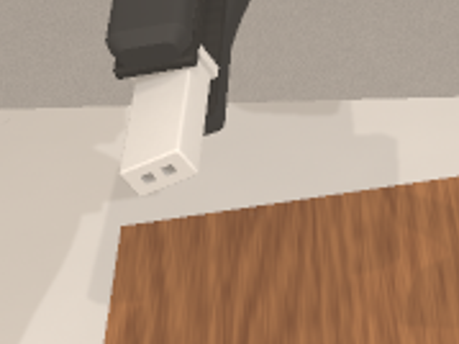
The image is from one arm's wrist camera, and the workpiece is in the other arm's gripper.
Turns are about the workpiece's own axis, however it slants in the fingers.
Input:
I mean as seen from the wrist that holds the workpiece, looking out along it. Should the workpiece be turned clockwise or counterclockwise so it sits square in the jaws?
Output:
counterclockwise
